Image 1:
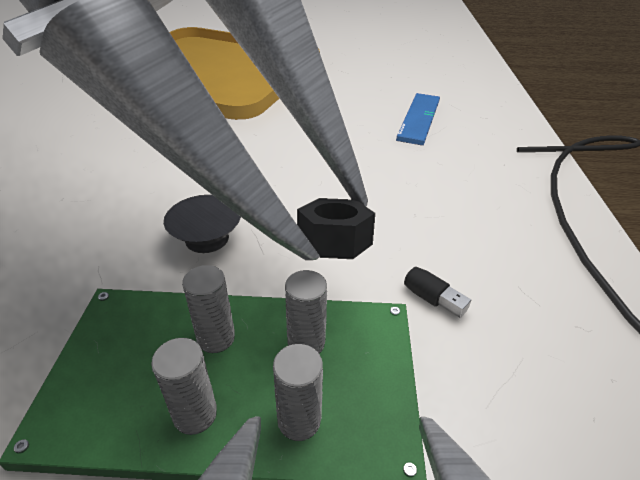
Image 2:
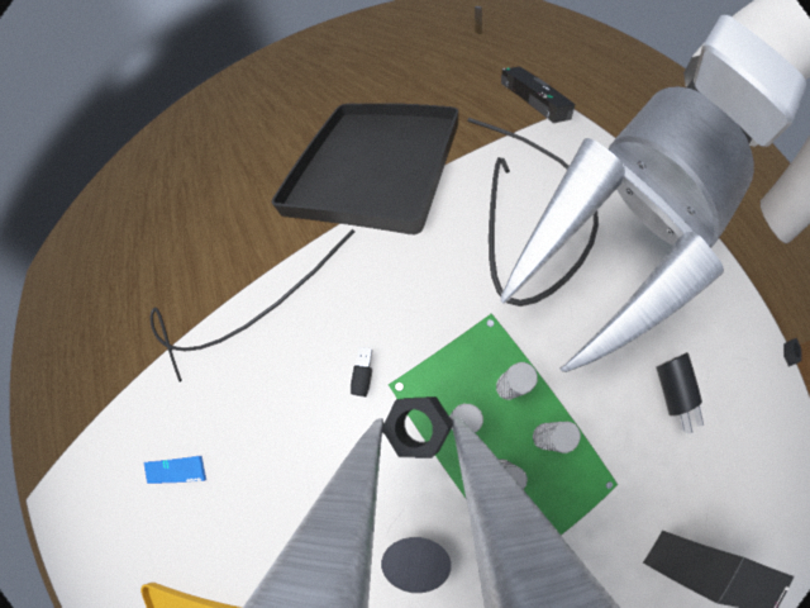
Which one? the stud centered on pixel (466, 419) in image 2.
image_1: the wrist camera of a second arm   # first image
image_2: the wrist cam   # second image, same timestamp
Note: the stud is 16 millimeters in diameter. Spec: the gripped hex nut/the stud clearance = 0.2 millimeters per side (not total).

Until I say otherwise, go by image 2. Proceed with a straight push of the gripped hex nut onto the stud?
No. Swing the gripped hex nut's back end 12° right and 8° up in the image, pivoting on its leading end. Shift the gripped hex nut 20 mm right and 2 mm up in the image. Then push it straight on.
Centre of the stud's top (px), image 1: (306, 283)
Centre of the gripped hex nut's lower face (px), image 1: (334, 243)
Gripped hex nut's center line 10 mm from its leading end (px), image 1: (335, 219)
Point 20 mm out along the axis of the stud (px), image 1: (305, 243)
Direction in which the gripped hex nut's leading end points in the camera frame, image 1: [-0.02, 0.90, 0.44]
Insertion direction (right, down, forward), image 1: [-0.02, 0.75, 0.66]
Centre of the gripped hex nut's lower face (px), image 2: (422, 424)
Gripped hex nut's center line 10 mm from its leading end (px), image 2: (415, 427)
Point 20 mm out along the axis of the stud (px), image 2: (469, 418)
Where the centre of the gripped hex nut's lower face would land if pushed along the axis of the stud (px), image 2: (423, 424)
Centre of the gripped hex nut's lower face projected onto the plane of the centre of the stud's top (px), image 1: (334, 252)
